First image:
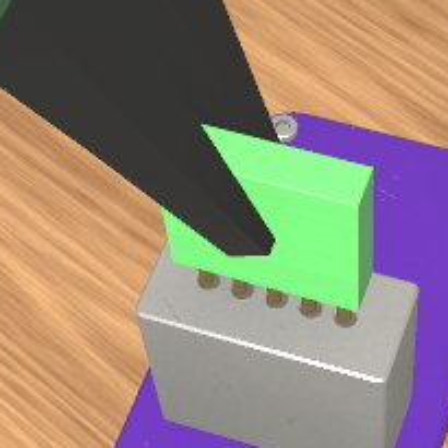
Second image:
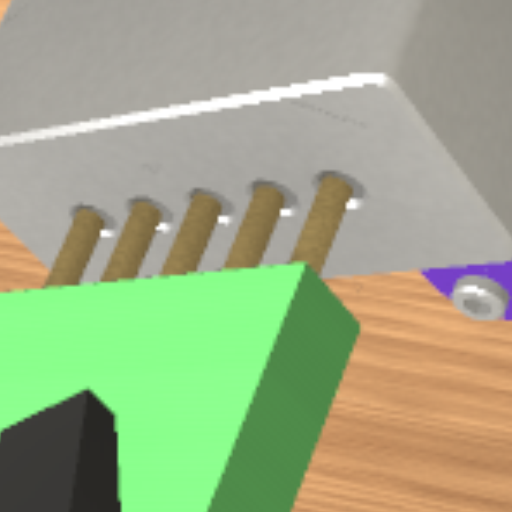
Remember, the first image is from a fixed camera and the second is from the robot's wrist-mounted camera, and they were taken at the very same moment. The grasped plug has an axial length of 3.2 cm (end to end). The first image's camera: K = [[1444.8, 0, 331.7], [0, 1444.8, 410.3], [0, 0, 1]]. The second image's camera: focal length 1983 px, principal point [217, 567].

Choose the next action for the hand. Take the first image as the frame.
It's lined up and straight, so push it straight in.
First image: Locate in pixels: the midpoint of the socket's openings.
[276, 297]
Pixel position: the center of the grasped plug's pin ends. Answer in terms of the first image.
[275, 299]
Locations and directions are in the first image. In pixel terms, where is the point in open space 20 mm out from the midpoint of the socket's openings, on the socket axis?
[268, 215]
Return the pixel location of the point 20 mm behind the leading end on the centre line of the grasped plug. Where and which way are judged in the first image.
[266, 217]
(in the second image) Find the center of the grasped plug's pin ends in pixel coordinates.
[207, 204]
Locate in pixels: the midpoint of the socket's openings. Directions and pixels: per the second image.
[210, 206]
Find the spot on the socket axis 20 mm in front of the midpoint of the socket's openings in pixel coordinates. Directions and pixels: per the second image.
[94, 478]
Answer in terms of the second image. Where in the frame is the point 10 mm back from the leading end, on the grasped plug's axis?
[150, 336]
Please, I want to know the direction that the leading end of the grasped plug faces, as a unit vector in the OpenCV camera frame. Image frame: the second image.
[0.34, -0.87, 0.37]
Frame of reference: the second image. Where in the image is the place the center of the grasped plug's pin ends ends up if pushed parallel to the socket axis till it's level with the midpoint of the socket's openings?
[208, 202]
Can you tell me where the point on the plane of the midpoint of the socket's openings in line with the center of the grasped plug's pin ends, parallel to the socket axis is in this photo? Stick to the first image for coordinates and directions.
[275, 300]
